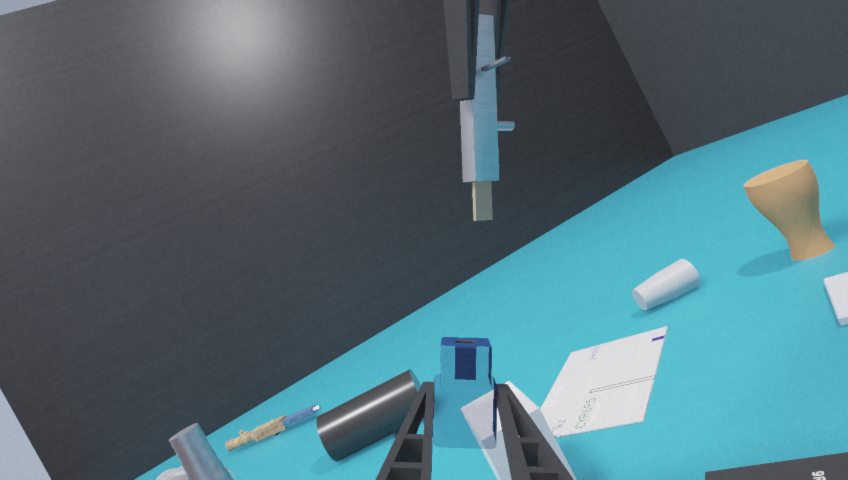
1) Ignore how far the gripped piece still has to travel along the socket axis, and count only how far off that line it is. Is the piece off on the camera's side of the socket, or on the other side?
the camera's side

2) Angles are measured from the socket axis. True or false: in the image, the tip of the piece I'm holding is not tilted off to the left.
True

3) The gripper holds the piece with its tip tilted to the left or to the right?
The tip is tilted to the right.

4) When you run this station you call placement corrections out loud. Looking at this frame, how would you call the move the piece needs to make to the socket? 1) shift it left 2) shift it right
1

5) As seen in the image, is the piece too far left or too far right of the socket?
Too far right

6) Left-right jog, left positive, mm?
3.4 mm
